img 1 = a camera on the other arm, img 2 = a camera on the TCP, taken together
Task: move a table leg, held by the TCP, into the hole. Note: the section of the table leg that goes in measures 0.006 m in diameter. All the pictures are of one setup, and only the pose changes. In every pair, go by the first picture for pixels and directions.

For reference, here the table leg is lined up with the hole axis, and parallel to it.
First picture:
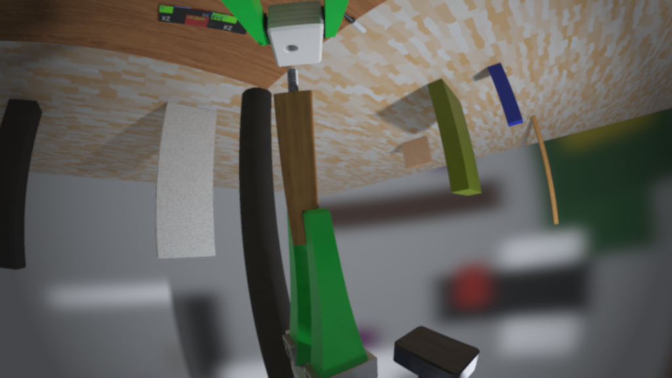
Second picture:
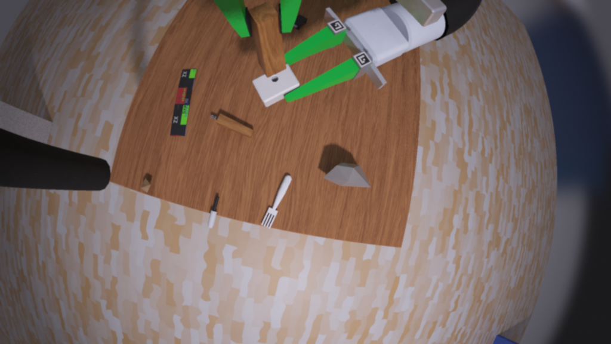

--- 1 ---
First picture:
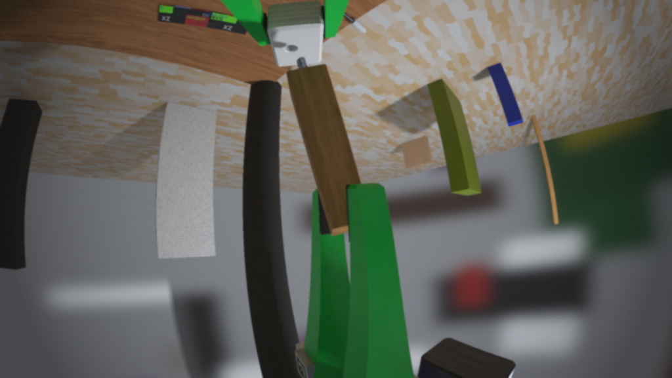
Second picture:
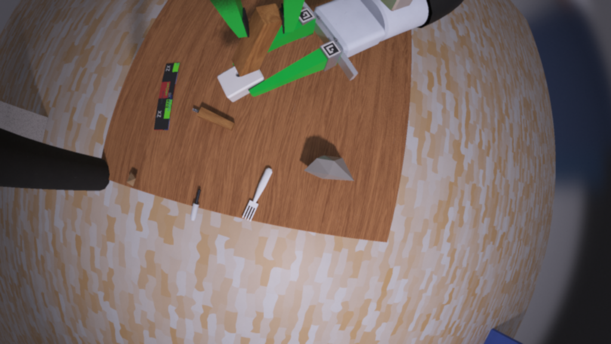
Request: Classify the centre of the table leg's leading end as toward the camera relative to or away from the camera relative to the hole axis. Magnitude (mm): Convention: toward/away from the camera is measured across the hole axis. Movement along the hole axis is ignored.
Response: toward, 3.8 mm
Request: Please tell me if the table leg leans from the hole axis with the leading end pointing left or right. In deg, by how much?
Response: left, 7.0 degrees
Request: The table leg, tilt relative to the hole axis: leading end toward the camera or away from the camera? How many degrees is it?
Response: away, 20.5 degrees
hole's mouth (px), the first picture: (291,48)
